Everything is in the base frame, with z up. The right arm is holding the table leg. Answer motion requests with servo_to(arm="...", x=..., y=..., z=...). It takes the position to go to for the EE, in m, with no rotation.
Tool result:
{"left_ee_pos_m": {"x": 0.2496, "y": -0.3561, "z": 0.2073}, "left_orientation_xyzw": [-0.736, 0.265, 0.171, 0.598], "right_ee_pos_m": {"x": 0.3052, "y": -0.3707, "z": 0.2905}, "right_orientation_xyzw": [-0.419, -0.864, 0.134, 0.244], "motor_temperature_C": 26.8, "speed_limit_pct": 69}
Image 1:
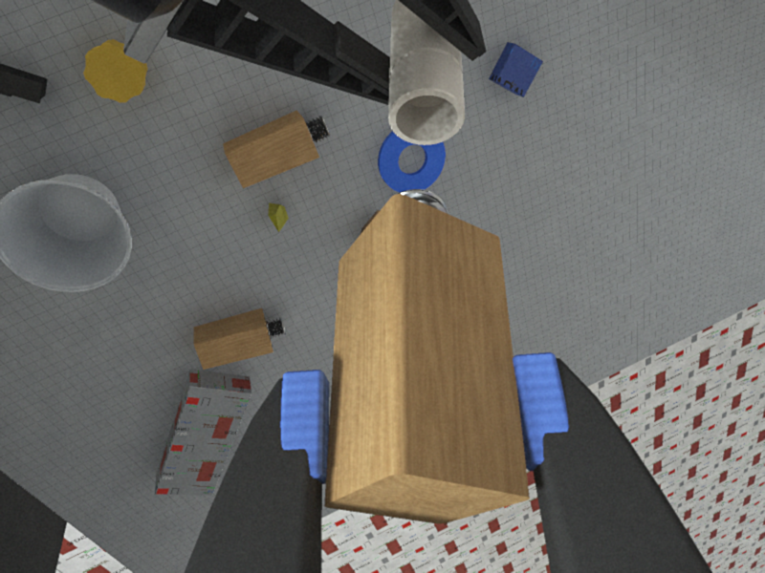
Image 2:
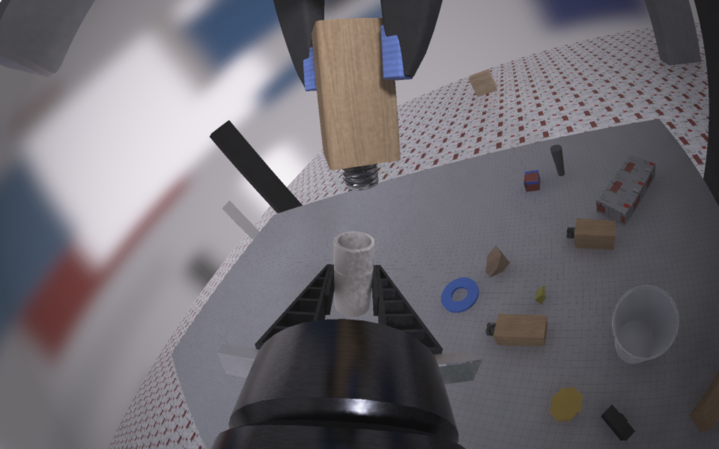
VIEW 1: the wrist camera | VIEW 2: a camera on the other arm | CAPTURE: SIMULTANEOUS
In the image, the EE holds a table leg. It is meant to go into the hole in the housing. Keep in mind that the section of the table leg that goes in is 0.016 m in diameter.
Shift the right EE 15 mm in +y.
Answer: servo_to(arm="right", x=0.3052, y=-0.3557, z=0.2905)

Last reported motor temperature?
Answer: 26.8 C
